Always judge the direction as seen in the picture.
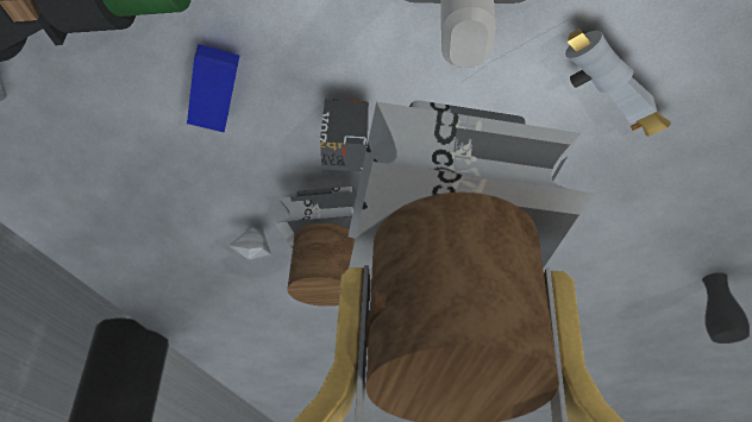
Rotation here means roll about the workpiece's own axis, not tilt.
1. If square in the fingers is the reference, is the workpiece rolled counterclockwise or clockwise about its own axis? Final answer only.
clockwise
